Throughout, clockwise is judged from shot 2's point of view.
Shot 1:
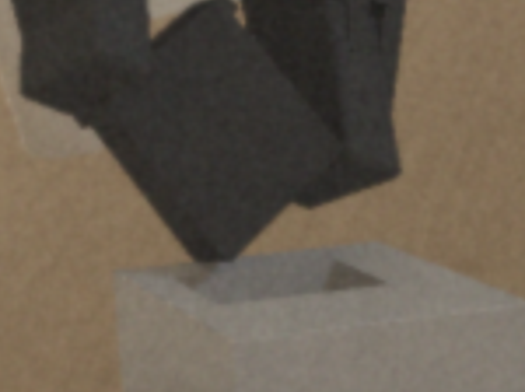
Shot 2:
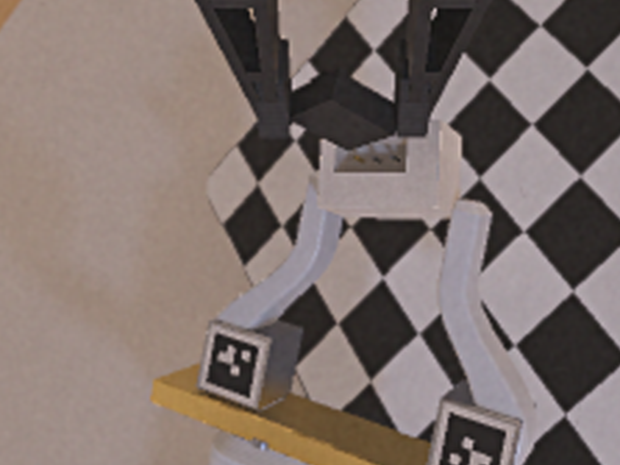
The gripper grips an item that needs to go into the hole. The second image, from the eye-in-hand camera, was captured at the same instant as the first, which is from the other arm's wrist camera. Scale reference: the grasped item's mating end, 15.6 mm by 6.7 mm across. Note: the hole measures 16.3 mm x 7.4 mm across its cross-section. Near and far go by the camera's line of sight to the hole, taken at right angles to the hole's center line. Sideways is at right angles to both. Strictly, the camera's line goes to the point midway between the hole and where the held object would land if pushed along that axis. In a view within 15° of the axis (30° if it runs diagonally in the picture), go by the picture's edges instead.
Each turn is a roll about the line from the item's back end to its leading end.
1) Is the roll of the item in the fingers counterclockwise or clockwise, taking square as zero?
clockwise
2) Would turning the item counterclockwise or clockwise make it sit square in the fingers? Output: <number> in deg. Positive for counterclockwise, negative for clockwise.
21
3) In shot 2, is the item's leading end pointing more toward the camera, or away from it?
away
